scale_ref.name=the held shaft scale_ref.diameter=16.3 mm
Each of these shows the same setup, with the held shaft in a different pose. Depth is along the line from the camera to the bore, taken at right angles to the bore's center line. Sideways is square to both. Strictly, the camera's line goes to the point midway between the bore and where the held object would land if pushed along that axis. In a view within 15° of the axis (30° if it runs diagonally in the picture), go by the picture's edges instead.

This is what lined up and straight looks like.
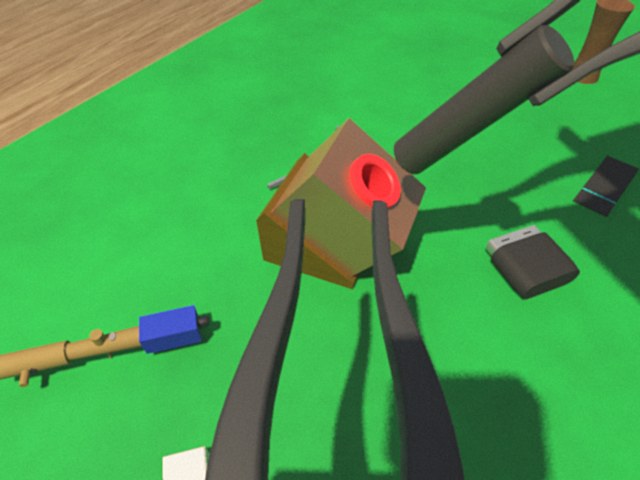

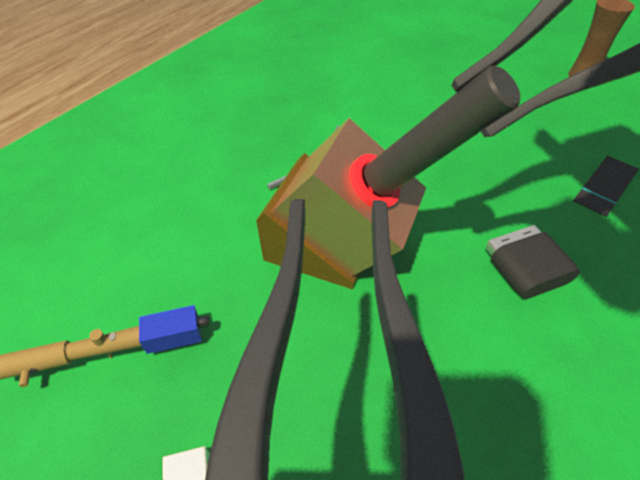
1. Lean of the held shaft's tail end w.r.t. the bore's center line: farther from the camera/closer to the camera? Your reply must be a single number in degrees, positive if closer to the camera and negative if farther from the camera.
0
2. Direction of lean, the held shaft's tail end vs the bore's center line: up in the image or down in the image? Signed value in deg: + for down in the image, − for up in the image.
0

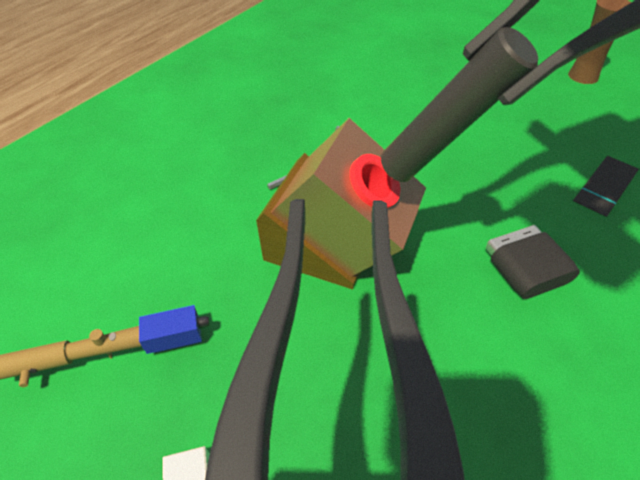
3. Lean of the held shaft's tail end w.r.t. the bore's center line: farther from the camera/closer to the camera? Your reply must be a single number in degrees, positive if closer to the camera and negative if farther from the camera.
2
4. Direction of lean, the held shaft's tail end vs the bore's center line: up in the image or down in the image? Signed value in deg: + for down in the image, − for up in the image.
-6

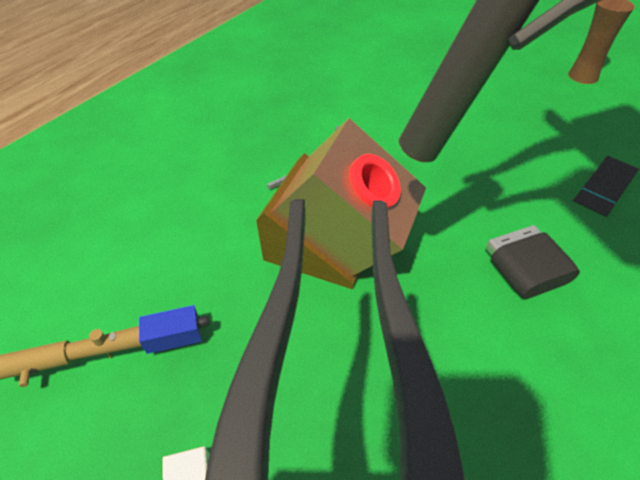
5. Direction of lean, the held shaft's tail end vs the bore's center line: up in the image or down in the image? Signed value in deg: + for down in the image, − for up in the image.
-20

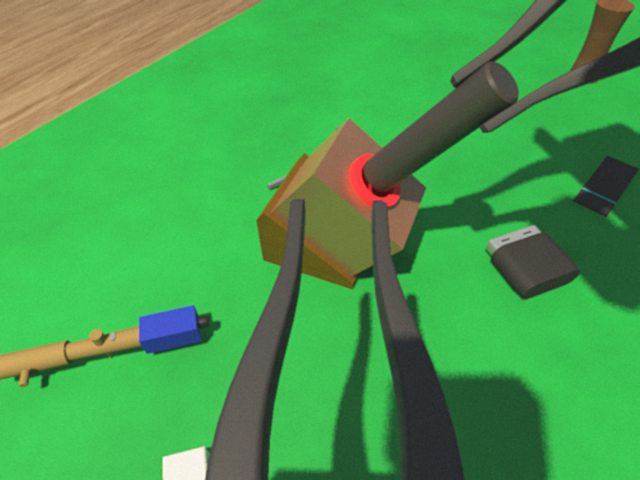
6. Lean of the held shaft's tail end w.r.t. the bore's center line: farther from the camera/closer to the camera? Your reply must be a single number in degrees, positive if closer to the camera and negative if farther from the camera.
0
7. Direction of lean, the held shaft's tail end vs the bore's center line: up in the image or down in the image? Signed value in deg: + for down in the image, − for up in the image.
0

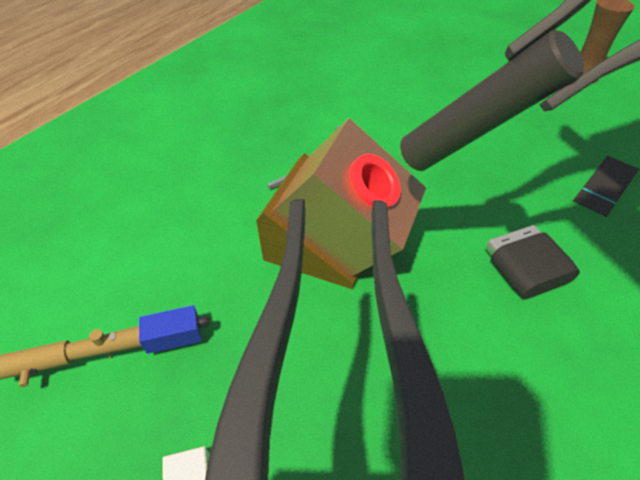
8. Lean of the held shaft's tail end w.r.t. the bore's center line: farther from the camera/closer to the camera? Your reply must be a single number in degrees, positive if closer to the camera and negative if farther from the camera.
2
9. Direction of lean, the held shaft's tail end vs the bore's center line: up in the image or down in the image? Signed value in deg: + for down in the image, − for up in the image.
3

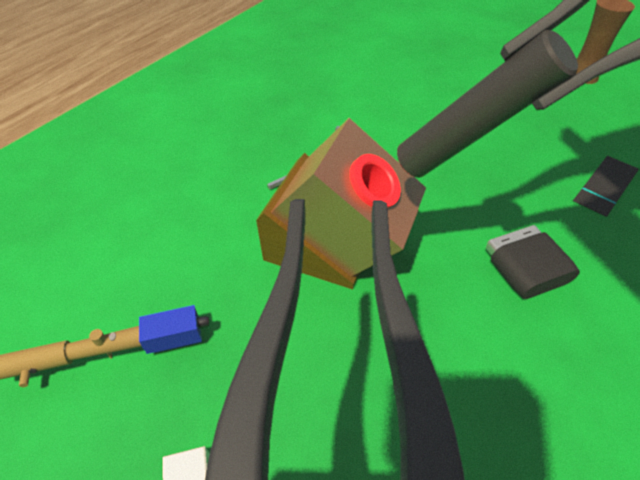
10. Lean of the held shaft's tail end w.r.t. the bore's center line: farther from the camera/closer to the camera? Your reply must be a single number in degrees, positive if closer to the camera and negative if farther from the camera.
0
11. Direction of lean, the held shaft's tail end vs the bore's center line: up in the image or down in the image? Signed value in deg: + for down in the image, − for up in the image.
0

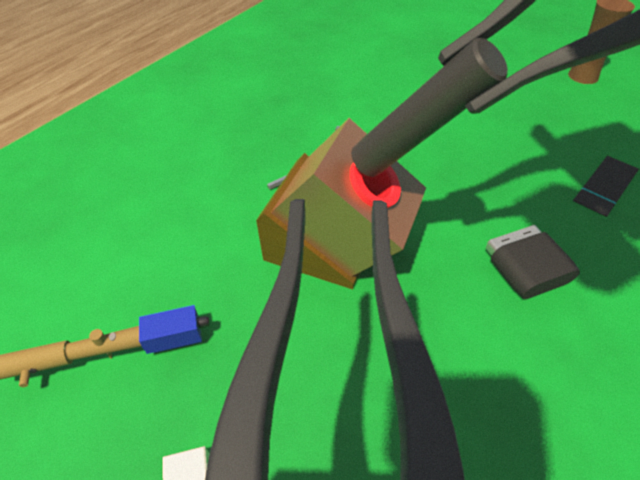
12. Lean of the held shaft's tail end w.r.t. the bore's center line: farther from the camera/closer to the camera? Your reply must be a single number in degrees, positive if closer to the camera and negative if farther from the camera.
0
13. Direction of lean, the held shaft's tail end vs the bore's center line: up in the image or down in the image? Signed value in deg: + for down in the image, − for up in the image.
0
